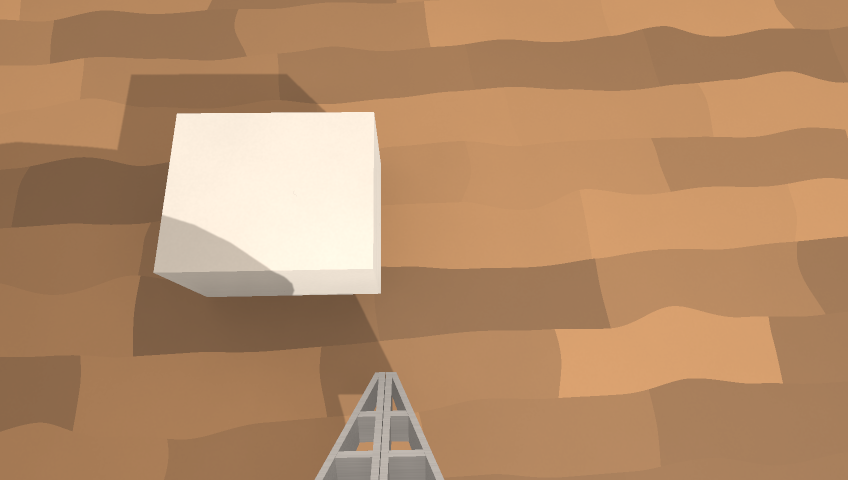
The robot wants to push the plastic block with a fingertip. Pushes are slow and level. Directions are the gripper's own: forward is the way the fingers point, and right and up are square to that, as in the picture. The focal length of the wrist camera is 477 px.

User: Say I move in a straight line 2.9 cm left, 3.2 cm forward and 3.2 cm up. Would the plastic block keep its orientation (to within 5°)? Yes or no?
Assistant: Yes

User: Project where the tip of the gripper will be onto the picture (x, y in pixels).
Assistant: [289, 229]

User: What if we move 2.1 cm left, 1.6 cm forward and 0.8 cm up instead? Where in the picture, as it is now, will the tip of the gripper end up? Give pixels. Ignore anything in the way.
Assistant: [315, 324]
